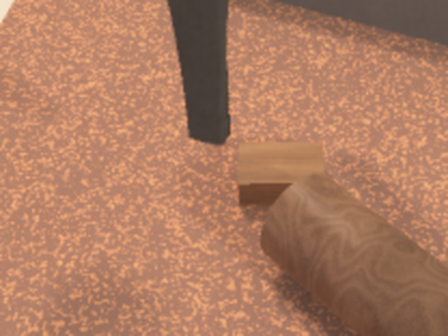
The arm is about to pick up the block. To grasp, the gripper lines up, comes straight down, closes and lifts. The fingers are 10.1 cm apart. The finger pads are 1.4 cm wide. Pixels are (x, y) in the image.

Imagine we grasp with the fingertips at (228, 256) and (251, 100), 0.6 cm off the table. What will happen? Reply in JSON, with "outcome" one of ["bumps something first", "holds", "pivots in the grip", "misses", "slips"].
{"outcome": "holds"}
